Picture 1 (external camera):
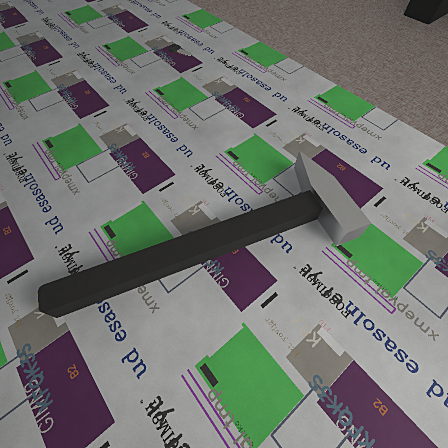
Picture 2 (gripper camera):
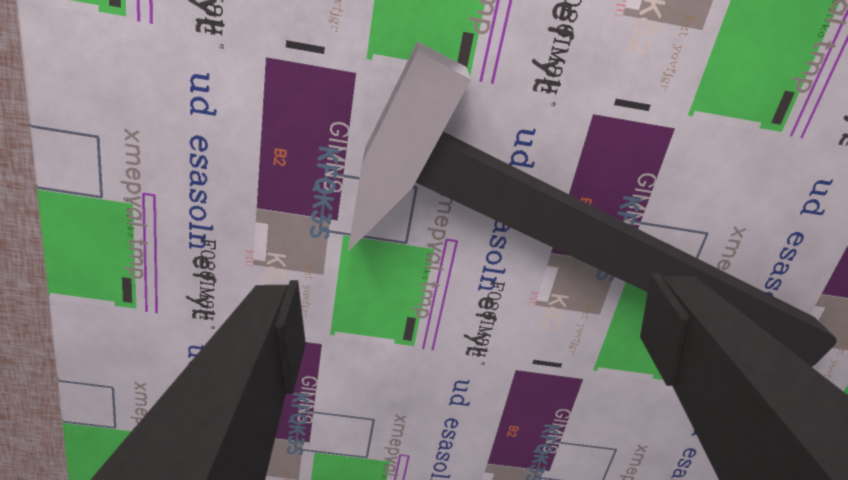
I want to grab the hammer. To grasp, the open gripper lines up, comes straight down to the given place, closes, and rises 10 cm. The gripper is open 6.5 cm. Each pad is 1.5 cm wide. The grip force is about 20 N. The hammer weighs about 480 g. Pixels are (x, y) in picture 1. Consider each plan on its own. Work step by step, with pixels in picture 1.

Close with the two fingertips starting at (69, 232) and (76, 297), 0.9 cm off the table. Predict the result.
Way in: a finger hits the hammer at (80, 291).
Answer: A finger hits the hammer on the way in.

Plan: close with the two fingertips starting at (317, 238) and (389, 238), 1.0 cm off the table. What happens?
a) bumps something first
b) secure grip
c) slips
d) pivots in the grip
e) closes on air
Way in: clear.
The fingers overlap it by 1.6 cm from their tips.
They meet a corner or a slope.
That's too steep for friction to hold.
Answer: c
